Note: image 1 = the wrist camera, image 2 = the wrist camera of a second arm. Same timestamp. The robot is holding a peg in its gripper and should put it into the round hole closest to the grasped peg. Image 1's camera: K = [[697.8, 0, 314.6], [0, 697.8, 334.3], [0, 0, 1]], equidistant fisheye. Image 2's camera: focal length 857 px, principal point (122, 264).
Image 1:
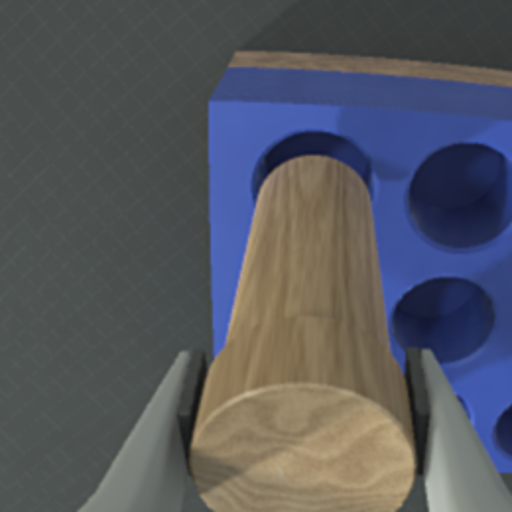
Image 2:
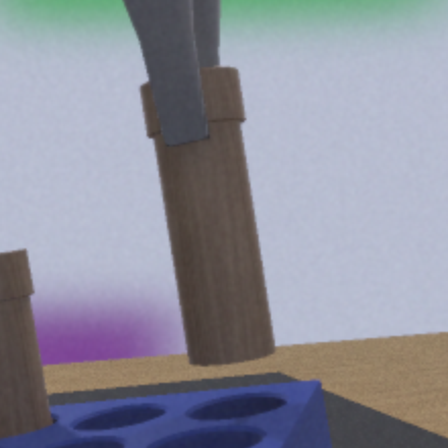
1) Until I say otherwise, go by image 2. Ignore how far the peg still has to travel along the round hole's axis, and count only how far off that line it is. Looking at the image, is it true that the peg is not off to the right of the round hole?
No
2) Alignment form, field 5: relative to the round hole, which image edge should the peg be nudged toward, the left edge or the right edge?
Left edge
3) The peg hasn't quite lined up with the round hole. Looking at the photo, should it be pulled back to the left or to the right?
It should be pulled back to the left.
